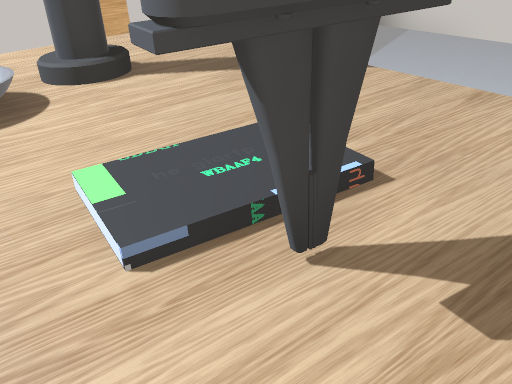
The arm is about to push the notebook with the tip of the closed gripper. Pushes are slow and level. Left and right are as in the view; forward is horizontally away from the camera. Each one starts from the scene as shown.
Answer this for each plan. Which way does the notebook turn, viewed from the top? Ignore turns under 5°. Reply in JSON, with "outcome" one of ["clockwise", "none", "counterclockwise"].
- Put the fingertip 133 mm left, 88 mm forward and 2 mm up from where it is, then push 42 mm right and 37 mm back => {"outcome": "counterclockwise"}
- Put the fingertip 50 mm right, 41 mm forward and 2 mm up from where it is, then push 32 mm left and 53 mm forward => {"outcome": "counterclockwise"}
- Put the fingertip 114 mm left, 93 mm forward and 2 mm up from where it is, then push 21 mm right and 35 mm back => {"outcome": "counterclockwise"}
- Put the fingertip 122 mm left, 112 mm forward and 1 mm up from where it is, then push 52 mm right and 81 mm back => {"outcome": "counterclockwise"}
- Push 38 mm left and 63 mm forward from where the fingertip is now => {"outcome": "none"}
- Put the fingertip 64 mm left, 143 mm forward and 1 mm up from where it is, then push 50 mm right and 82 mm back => {"outcome": "clockwise"}
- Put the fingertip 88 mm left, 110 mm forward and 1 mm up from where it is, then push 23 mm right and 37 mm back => {"outcome": "counterclockwise"}
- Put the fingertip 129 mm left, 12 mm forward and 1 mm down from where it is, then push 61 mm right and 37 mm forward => {"outcome": "none"}
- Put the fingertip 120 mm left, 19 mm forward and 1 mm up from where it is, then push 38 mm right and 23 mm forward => {"outcome": "none"}
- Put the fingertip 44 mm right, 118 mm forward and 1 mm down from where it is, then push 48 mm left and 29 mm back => {"outcome": "none"}
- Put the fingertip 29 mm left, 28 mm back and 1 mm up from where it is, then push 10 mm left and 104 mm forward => {"outcome": "none"}
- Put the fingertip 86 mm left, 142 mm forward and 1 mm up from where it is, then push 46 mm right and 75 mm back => {"outcome": "none"}
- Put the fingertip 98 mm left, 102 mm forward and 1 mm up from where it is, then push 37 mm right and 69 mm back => {"outcome": "counterclockwise"}
